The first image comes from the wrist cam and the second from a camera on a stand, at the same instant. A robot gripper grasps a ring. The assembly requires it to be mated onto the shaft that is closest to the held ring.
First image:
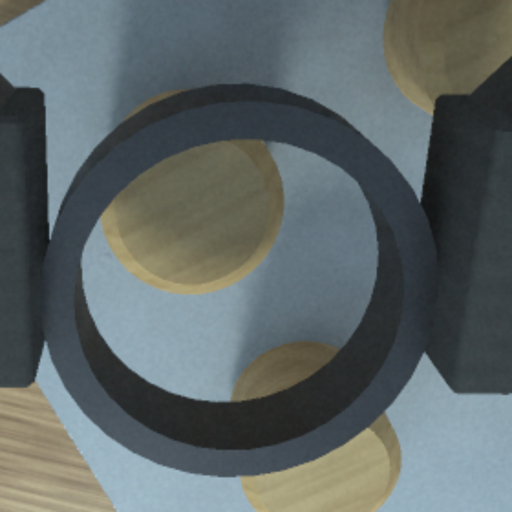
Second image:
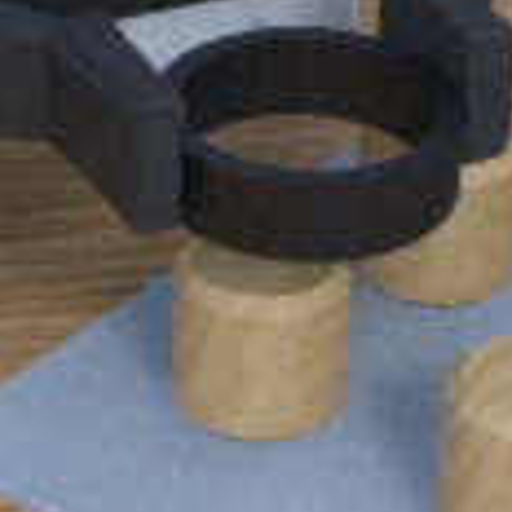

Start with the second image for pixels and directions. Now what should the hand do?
Move the ring 4.4 mm to the left. Then slide it straight on.
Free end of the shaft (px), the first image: (192, 211)
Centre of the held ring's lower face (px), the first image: (229, 269)
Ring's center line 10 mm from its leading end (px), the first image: (237, 303)
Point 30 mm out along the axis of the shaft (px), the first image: (207, 303)
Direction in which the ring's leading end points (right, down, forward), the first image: [0.00, -0.45, 0.89]
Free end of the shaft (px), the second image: (262, 257)
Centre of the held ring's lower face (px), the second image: (303, 180)
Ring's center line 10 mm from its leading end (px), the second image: (307, 109)
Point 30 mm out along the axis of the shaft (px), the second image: (273, 47)
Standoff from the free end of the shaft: 12.1 mm
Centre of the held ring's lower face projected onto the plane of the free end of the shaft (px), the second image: (298, 263)
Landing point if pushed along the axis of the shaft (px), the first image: (221, 236)
